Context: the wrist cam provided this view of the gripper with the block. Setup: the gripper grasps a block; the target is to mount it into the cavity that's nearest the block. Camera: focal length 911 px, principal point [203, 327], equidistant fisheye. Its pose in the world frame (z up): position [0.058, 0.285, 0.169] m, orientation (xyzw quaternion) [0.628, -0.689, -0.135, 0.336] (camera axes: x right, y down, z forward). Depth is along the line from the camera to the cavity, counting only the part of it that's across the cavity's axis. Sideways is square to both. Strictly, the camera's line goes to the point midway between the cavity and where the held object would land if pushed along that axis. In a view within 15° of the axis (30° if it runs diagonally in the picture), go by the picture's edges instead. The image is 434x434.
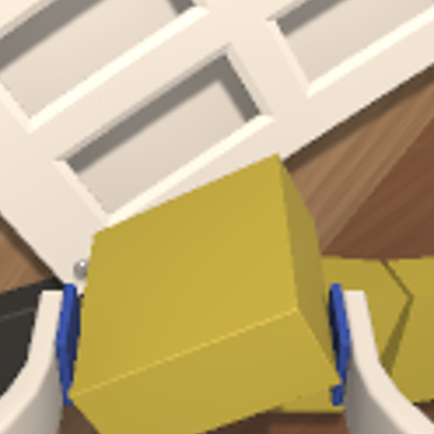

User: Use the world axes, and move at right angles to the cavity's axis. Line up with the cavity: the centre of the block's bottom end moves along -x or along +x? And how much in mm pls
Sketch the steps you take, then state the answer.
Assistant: Move right ≈ 2.3 mm, along [0.43, -0.90, 0.00]
Move to the far side ≈ -5.5 mm, along [-0.90, -0.43, 0.00]
x: 2.3 × 0.43 + -5.5 × -0.9 = 5.9 mm
Final answer: +x, 5.9 mm
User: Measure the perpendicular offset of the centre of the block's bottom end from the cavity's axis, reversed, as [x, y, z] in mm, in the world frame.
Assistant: [6.0, 0.3, 0.0]
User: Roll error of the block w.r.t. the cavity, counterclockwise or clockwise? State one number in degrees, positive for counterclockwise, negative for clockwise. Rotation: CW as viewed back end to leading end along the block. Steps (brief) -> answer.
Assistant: Across its leading end, its midline runs from [115, 264] to [296, 187]
Matched to the cavity, that would run from [117, 266] to [295, 184]
So it's rolled about 2° clockwise
Final answer: -2
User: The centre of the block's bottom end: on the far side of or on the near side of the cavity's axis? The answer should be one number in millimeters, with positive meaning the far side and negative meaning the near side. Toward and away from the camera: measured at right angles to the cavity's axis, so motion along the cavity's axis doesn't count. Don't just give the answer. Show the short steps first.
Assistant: Leading end at [203, 226], cavity at [166, 138]
Gap along the axis ≈ 24.5 mm
Pushed straight in, it lands at [168, 164]
Its miss has a component of 23.2 px to the far side
Scale that way ≈ 4.19 px/mm
Offset = 23.2 / 4.19 = 5.5 mm
Final answer: 5.5
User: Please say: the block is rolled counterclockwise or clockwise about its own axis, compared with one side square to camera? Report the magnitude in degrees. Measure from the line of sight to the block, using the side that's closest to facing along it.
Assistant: counterclockwise, 27°
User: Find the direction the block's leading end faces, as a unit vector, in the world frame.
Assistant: [0.03, -0.29, -0.96]
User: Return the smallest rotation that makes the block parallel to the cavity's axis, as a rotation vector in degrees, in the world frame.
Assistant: [17, 2, 0]
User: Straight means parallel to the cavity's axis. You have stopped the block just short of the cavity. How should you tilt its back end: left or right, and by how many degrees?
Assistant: Right, 16°
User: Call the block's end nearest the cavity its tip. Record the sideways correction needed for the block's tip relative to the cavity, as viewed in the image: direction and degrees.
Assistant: Left, 16°
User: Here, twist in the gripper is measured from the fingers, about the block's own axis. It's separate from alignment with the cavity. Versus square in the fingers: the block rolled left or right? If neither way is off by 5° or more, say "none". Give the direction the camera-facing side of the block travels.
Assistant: left
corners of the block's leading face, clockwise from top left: [93, 233], [277, 152], [314, 221], [137, 293]
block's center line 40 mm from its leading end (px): [203, 379]
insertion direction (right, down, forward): [-0.29, -0.61, 0.74]
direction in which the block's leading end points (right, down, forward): [0.00, -0.65, 0.76]
